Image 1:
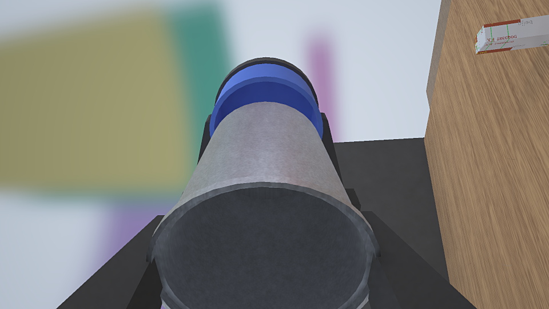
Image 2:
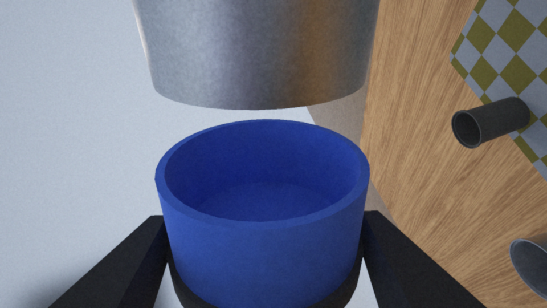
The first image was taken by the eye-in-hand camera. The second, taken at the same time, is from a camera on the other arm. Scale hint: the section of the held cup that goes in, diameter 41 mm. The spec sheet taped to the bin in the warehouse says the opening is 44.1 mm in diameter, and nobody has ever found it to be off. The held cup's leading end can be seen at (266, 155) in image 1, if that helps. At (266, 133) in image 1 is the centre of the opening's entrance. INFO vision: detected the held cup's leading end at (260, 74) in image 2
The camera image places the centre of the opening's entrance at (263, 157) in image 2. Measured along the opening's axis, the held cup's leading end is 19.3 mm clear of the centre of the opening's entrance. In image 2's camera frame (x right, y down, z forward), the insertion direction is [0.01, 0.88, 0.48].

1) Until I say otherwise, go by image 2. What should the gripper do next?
It's lined up and straight, so push it straight in.
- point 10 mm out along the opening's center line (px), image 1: (266, 143)
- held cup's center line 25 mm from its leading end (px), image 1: (265, 196)
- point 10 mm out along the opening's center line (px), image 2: (261, 117)
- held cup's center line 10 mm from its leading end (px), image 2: (258, 20)
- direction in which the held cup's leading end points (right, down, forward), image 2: [0.01, 0.88, 0.48]
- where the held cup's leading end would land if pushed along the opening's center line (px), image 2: (263, 157)
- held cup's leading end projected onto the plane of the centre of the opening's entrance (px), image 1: (266, 133)
